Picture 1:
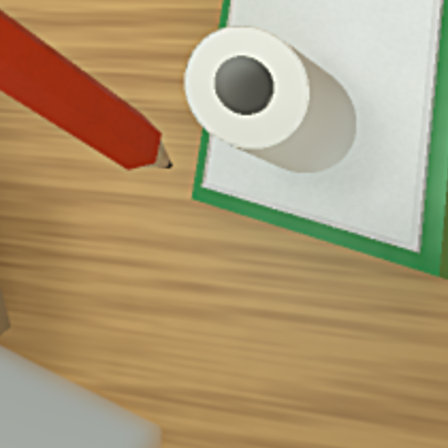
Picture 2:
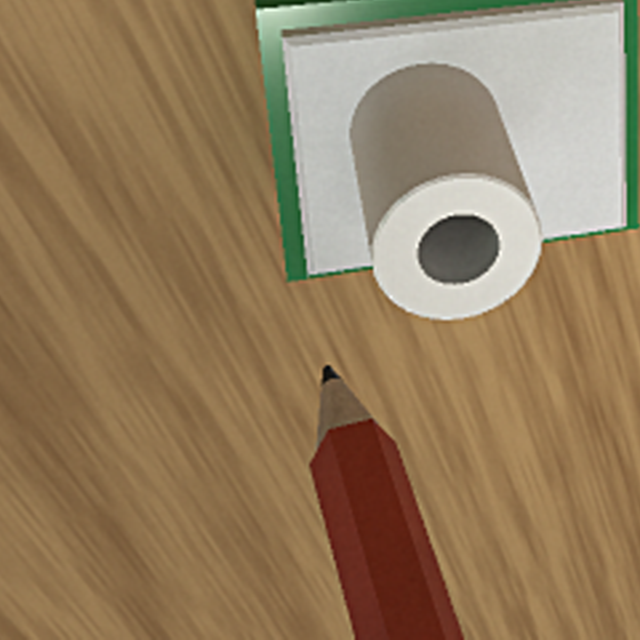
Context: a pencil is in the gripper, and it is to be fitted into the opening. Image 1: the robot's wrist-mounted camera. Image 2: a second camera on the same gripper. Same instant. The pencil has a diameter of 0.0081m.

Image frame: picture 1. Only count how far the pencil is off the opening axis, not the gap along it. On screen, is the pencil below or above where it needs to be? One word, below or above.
below
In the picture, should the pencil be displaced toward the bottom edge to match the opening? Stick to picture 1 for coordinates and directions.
No
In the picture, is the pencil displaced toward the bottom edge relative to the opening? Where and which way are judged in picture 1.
Yes
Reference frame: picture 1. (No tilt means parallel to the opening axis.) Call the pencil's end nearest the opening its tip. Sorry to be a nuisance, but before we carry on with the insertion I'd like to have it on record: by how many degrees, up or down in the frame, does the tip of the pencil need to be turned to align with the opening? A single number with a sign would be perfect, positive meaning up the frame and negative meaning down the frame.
+5.7°
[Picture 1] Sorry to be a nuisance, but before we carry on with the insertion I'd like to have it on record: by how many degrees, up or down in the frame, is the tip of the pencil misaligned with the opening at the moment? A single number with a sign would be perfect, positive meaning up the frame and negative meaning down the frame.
-5.7°
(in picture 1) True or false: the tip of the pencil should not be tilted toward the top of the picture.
False
